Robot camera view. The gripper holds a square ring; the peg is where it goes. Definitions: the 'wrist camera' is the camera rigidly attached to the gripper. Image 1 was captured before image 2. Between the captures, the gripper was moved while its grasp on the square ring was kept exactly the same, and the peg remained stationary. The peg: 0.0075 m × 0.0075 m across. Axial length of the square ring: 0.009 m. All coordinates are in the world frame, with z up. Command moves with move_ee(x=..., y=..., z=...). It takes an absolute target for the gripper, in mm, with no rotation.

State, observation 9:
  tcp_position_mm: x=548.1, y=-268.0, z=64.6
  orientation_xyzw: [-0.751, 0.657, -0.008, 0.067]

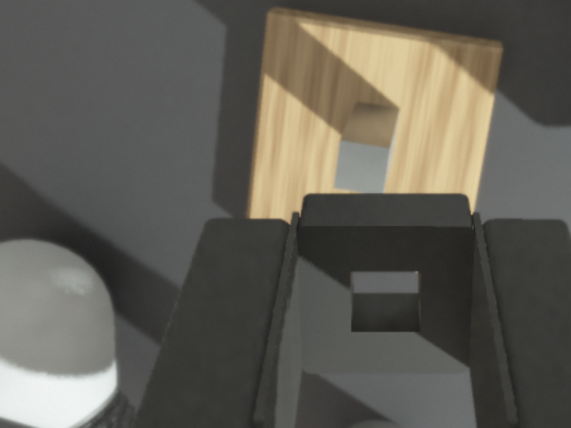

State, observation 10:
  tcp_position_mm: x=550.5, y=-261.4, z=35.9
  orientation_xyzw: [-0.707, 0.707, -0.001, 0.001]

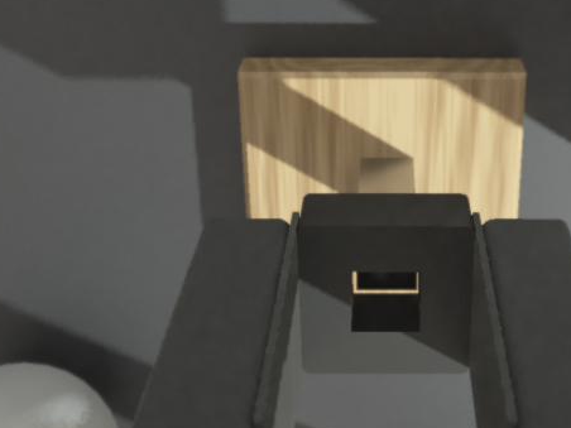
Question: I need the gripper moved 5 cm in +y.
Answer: move_ee(x=550.5, y=-211.4, z=35.9)
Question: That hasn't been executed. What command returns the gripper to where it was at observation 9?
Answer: move_ee(x=548.1, y=-268.0, z=64.6)
